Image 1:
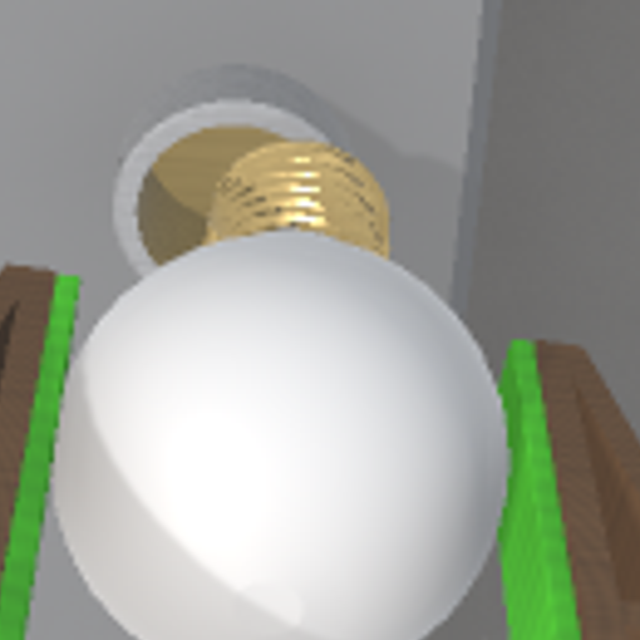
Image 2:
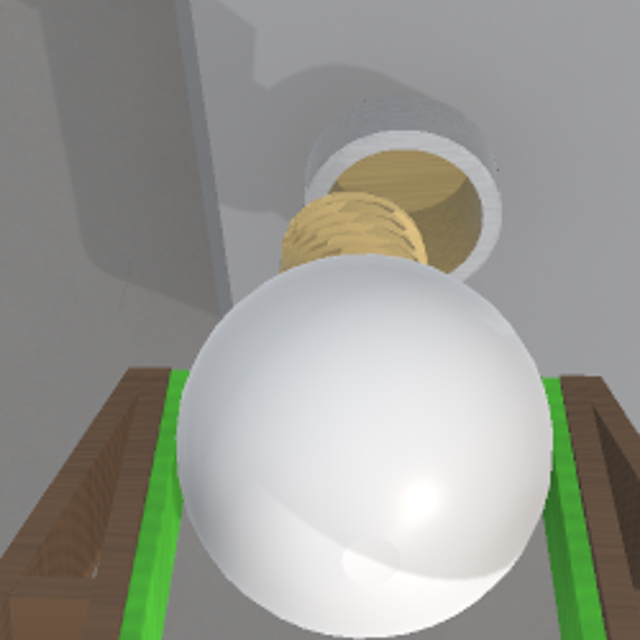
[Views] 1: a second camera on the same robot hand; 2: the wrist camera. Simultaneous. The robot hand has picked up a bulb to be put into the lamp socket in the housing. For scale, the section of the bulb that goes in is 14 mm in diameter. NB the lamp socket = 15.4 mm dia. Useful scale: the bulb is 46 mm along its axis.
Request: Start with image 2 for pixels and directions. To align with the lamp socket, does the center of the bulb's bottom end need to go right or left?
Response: Right

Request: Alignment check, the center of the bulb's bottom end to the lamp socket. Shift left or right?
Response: Right

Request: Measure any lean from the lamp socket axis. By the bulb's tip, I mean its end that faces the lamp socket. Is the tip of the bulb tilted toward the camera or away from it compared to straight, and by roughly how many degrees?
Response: Away from the camera, 4°

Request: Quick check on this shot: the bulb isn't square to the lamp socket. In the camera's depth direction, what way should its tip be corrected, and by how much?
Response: Toward the camera, 4°

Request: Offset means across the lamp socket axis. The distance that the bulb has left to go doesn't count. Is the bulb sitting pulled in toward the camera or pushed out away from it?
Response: Pushed out away from the camera, 2.1 mm.

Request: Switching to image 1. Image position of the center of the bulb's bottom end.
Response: [299, 213]

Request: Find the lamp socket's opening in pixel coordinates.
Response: [234, 214]

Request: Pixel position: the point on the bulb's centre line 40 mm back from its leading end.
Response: [273, 544]

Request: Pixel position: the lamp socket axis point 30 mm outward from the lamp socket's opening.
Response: [227, 418]

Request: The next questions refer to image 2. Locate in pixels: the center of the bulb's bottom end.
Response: [352, 252]

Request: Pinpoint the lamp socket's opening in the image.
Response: [402, 219]

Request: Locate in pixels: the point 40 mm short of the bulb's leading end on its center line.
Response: [368, 509]

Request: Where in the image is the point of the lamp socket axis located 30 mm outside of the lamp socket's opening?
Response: [408, 413]

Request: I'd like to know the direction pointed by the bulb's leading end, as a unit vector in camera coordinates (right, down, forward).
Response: [-0.02, -0.41, 0.91]

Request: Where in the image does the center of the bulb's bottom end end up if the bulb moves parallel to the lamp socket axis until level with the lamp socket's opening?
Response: [352, 237]

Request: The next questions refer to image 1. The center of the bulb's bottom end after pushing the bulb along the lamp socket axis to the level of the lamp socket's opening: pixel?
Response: [299, 198]
